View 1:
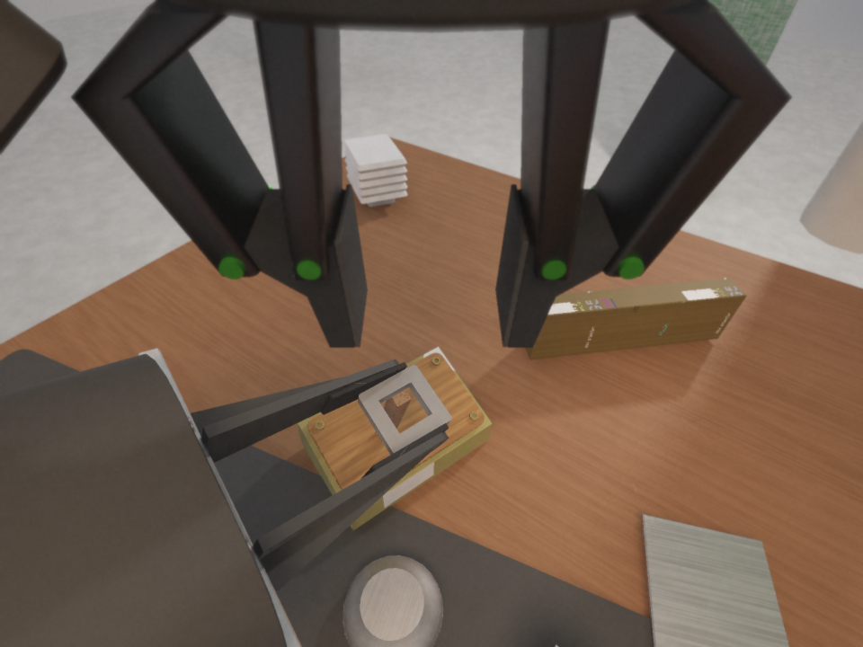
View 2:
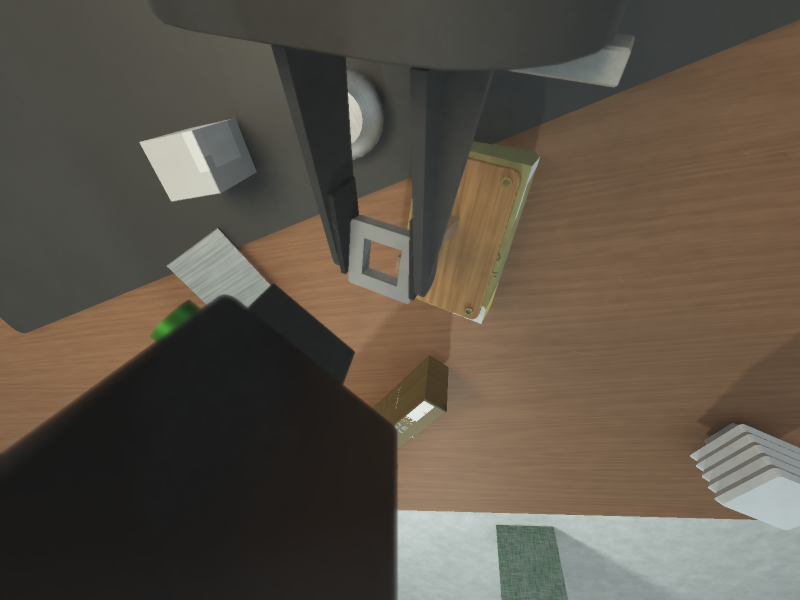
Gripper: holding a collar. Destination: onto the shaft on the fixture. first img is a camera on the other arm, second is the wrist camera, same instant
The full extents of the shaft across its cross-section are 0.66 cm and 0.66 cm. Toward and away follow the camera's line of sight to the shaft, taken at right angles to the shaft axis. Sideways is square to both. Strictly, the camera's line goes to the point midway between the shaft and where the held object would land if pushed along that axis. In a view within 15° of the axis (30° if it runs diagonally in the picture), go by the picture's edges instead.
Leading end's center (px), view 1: [403, 411]
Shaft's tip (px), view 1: [400, 396]
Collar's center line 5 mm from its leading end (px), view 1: [405, 407]
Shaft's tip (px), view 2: [403, 267]
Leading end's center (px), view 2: [387, 256]
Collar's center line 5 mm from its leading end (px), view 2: [381, 262]
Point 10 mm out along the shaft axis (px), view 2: [391, 278]
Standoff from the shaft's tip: 1 mm
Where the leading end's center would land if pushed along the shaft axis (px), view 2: [389, 255]
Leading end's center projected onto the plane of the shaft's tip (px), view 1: [402, 412]
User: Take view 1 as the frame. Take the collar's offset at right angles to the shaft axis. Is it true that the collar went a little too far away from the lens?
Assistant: No
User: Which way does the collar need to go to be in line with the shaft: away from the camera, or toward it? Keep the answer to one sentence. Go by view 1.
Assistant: It needs to go away from the camera.
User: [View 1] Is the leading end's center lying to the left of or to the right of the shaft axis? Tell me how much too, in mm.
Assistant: Right, 4 mm
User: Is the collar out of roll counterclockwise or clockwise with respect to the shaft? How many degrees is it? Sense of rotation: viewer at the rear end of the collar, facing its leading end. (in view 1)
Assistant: Counterclockwise, 1°
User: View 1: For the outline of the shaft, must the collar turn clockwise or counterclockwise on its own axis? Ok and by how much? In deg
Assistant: Clockwise, 1°
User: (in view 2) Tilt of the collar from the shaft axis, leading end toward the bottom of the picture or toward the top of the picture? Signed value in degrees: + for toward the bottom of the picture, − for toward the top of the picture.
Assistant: -1
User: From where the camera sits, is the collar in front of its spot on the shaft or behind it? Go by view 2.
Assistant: behind
